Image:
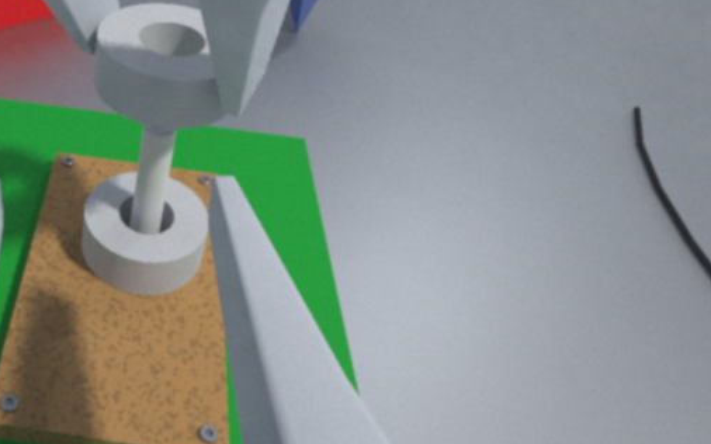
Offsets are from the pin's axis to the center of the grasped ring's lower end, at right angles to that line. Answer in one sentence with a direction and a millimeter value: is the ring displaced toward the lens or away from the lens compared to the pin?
It is displaced 2.3 mm toward the lens.
